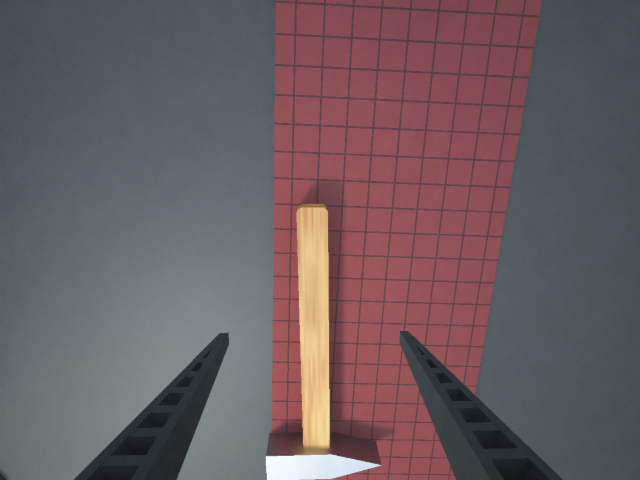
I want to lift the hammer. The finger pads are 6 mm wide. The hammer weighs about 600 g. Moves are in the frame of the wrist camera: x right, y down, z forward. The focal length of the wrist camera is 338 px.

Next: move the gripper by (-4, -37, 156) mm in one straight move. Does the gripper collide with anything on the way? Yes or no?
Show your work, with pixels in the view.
Path of the gripper's tip: (314, 337) to (313, 247)
Height above the table: 150 mm to -10 mm
After 152 mm, a finger hits the table at (357, 247).
Answer: Yes

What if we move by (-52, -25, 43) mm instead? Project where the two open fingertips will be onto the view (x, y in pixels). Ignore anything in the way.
(160, 273) and (294, 273)

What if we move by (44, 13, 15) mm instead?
(325, 355) and (479, 353)

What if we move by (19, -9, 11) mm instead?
(273, 313) and (432, 311)

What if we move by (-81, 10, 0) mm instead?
(51, 360) and (224, 358)
